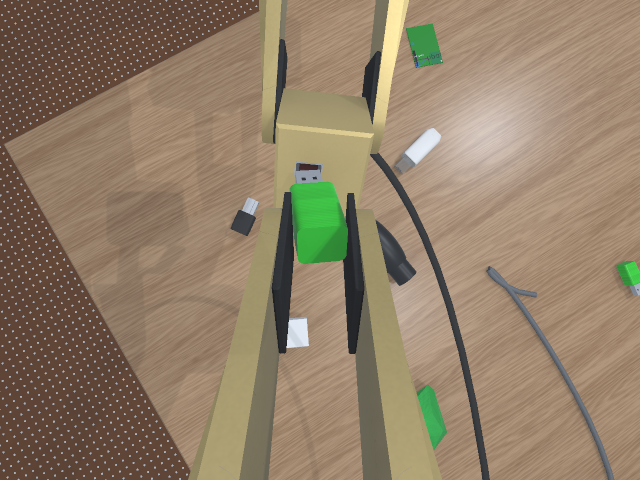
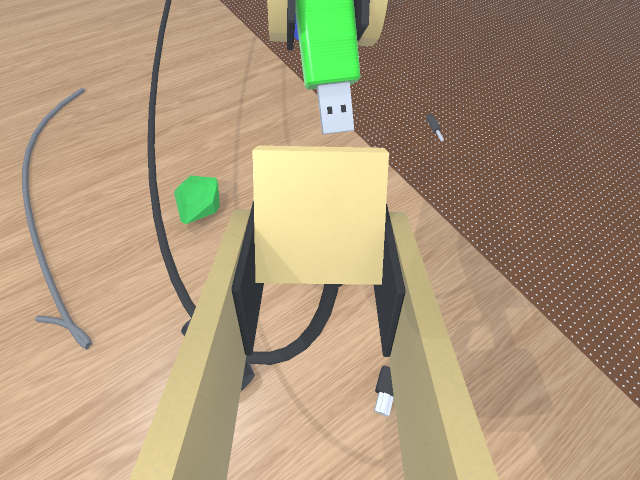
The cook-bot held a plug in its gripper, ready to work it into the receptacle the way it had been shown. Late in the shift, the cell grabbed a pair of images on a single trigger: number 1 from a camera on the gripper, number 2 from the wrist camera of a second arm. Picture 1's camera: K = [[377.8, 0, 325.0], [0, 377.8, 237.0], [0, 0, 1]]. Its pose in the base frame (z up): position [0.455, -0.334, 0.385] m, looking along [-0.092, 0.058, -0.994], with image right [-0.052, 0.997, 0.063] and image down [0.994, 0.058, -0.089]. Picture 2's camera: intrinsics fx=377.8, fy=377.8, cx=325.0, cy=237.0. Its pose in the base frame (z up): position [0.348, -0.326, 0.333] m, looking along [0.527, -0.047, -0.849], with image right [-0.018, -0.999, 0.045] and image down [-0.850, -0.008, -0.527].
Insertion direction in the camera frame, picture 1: [-0.01, -0.65, 0.76]
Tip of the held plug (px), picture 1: [307, 179]
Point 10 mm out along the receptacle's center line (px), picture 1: [307, 190]
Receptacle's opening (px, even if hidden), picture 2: [336, 147]
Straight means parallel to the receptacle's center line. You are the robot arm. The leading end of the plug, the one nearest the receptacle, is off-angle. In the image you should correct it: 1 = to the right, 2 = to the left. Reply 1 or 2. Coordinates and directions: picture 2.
2
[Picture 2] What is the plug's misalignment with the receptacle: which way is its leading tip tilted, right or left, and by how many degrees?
Right, 8 degrees
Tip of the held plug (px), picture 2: [337, 132]
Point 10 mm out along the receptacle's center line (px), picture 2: [337, 108]
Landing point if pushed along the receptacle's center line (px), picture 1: [307, 173]
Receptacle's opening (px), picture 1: [308, 174]
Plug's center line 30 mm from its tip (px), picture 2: [323, 6]
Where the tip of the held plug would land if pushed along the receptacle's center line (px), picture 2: [336, 147]
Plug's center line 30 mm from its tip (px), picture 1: [320, 234]
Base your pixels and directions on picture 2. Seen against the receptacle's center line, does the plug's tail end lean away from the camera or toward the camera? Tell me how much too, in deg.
Toward, 3°
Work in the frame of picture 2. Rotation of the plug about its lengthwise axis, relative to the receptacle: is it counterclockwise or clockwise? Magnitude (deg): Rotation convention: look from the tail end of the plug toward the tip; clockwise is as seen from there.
Counterclockwise, 5°
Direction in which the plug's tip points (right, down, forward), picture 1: [-0.15, -0.61, 0.78]
